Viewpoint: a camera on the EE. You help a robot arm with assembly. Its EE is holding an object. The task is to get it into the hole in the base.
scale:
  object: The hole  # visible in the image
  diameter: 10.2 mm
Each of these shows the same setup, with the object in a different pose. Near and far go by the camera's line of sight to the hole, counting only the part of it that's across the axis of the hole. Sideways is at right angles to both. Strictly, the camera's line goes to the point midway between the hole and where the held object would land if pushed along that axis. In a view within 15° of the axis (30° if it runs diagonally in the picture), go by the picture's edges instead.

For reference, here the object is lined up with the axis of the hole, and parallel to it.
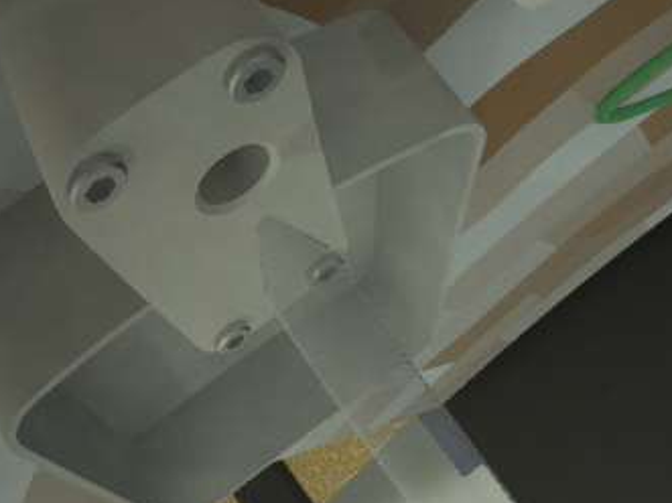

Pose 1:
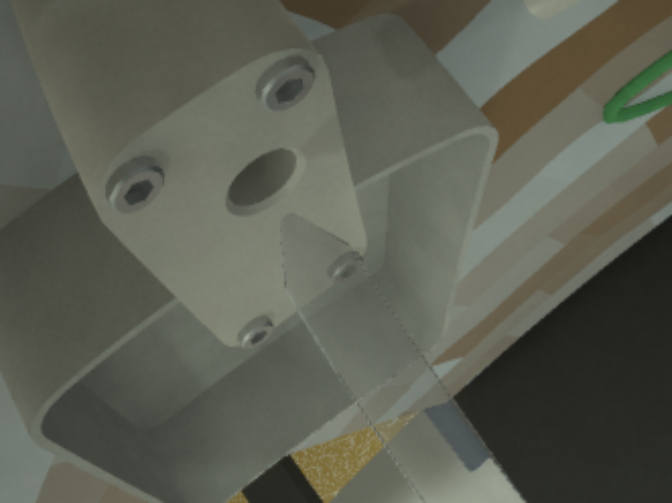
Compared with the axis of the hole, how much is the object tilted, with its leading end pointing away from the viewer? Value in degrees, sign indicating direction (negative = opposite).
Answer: 2
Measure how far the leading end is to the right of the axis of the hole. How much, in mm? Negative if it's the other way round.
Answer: -0.3
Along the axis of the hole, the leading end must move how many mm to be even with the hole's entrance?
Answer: 7.8 mm

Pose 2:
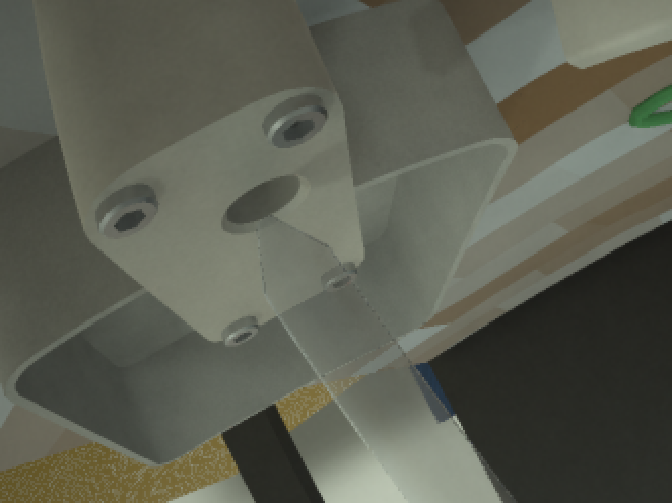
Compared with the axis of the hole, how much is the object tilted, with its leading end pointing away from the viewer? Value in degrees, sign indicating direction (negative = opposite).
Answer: 6
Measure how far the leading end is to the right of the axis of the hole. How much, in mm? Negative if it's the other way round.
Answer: -0.9
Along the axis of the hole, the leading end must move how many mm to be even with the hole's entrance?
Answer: 2.9 mm

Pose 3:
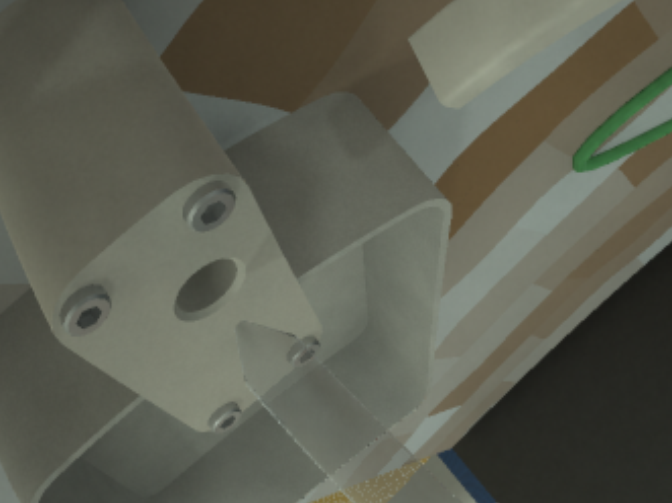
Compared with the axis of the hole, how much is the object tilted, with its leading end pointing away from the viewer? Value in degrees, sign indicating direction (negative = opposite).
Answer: 10
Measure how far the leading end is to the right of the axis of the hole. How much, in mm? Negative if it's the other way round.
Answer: 0.8
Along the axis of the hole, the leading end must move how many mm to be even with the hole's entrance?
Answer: 7.3 mm

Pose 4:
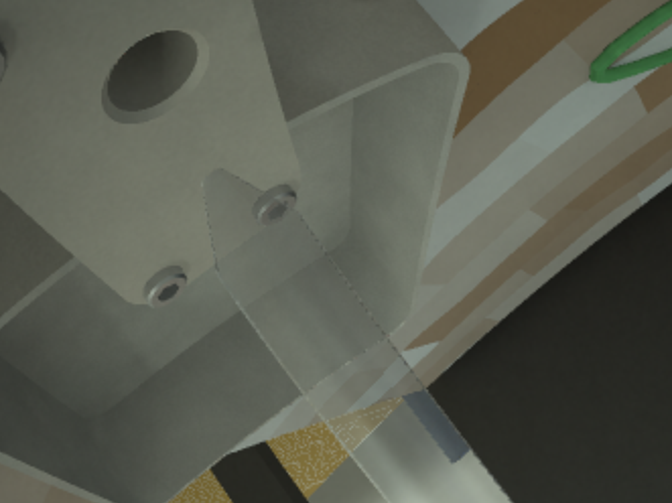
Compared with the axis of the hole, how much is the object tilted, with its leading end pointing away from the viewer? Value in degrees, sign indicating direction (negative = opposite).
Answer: -14
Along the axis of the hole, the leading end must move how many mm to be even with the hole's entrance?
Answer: 14.5 mm

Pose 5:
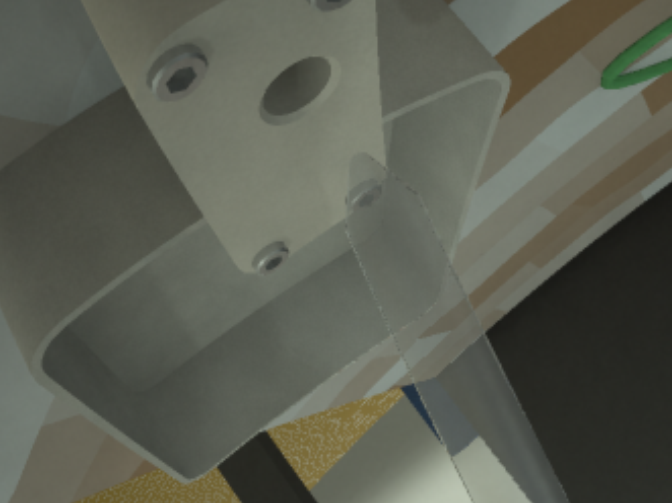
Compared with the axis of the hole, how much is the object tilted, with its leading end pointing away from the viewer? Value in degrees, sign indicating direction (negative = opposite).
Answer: 2
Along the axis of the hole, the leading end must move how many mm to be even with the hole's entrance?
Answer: 15.7 mm

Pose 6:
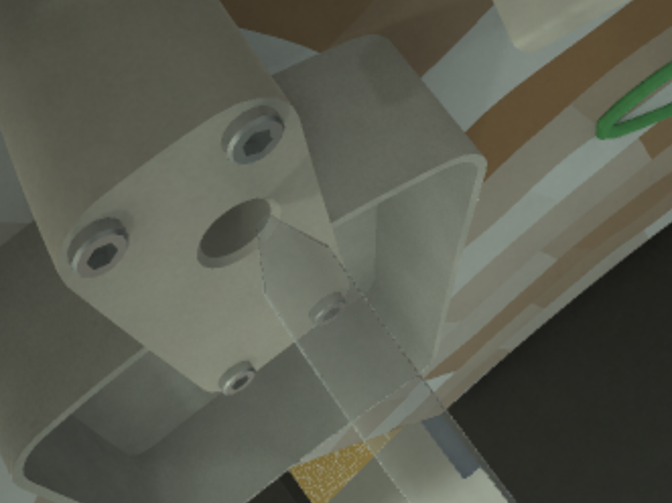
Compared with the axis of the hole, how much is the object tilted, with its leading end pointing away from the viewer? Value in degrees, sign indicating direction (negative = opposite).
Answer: 0
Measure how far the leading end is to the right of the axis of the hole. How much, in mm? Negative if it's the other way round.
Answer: 3.4
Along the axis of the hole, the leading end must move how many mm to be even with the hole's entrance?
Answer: 2.2 mm

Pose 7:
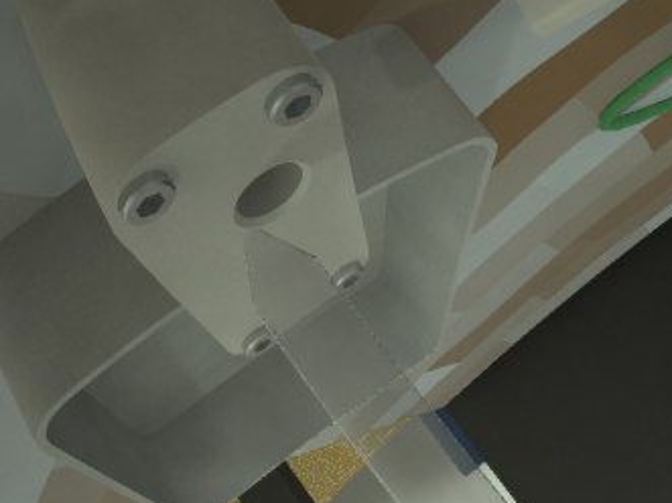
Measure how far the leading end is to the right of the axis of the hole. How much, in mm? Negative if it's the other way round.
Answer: -4.9
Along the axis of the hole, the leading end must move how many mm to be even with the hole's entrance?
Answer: 7.2 mm
